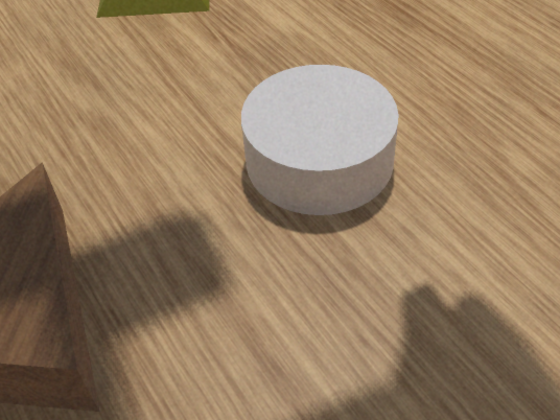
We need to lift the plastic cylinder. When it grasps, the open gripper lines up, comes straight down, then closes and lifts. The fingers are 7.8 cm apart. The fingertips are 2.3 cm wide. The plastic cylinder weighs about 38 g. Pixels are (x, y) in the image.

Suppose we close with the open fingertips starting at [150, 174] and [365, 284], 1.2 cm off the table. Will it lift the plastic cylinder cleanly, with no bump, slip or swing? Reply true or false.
false
